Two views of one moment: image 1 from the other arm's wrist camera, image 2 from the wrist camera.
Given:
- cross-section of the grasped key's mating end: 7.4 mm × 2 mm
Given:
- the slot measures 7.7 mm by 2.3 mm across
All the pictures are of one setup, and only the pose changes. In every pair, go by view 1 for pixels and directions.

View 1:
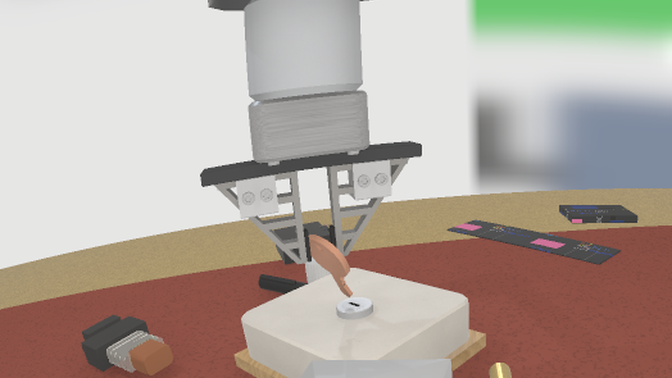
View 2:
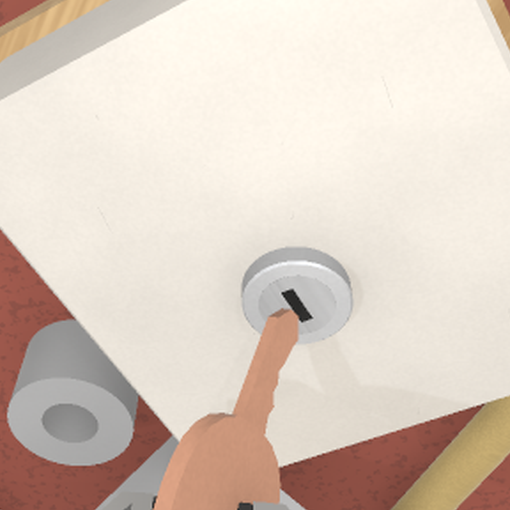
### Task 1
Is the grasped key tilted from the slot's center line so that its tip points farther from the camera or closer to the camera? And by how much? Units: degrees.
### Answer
farther, 28 degrees
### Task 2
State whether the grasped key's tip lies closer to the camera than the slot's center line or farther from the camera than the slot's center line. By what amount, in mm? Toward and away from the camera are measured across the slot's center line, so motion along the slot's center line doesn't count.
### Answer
farther, 2.1 mm
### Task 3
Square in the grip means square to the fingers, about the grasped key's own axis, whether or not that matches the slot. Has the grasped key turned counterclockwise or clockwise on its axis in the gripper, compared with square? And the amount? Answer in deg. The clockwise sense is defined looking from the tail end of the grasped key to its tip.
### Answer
counterclockwise, 35 degrees
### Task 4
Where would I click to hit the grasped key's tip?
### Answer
(349, 295)
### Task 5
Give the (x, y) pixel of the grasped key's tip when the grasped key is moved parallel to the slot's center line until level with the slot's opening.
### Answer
(350, 303)

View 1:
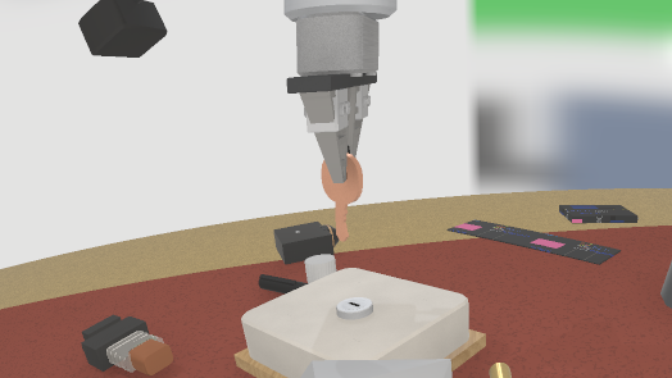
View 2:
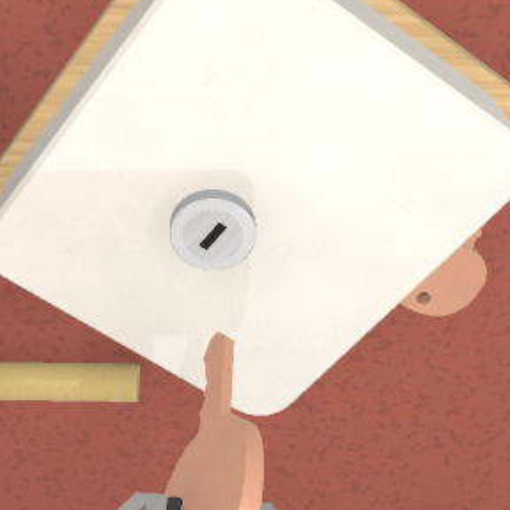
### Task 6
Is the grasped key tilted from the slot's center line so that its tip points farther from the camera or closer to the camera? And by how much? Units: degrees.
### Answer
farther, 5 degrees
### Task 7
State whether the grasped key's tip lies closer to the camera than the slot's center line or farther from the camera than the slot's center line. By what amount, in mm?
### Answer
farther, 1.3 mm
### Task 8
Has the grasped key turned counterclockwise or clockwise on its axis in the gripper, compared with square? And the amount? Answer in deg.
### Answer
clockwise, 31 degrees
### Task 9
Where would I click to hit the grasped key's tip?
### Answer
(343, 240)
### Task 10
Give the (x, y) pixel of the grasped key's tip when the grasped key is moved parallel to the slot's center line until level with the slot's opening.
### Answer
(350, 303)

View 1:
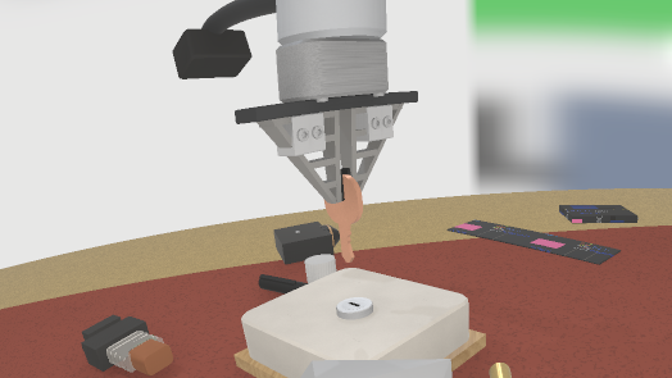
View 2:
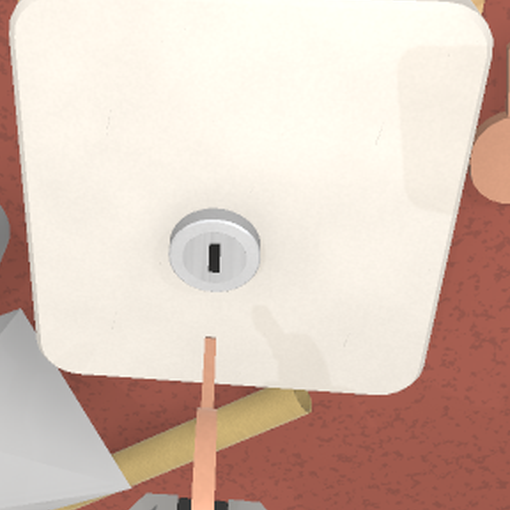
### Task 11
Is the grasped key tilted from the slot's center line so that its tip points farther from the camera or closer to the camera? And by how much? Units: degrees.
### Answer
0 degrees
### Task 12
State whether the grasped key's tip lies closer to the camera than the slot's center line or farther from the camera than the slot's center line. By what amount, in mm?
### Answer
0.0 mm
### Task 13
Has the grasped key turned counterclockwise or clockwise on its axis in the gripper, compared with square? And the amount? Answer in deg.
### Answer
0 degrees
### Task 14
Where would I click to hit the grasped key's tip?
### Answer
(349, 261)
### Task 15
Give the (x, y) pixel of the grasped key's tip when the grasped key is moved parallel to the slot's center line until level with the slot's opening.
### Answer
(354, 304)
